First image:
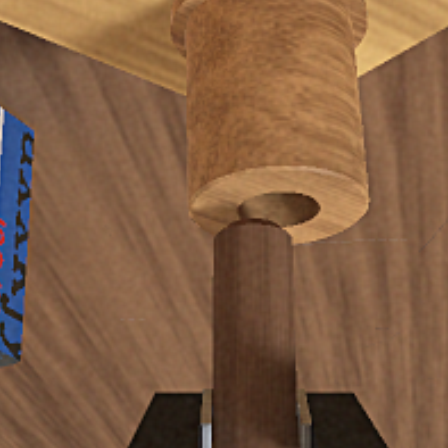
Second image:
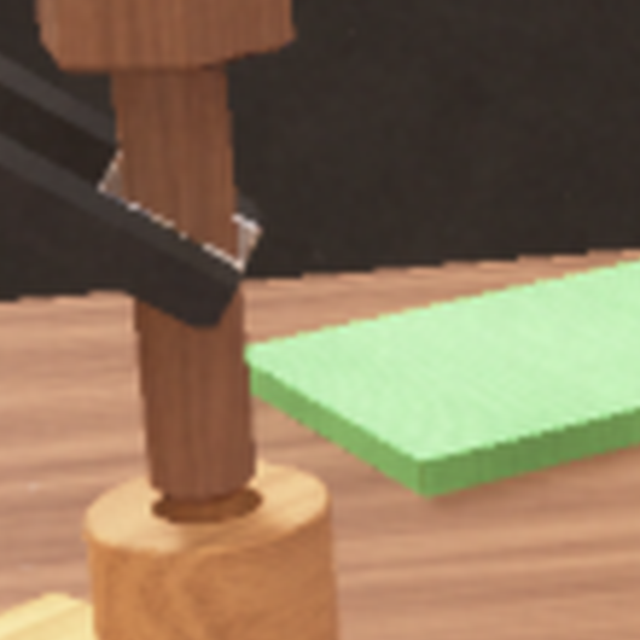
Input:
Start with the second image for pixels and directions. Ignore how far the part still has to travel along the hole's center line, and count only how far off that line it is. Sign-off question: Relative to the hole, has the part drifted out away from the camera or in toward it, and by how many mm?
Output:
In toward the camera, 3.2 mm
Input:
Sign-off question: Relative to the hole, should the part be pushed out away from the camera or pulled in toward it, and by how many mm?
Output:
Out away from the camera, 3.2 mm
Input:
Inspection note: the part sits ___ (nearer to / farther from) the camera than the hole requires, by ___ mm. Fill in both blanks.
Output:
Nearer to, 3.2 mm
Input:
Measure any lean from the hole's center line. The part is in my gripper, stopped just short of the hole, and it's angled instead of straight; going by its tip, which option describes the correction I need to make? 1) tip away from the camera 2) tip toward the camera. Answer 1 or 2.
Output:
2
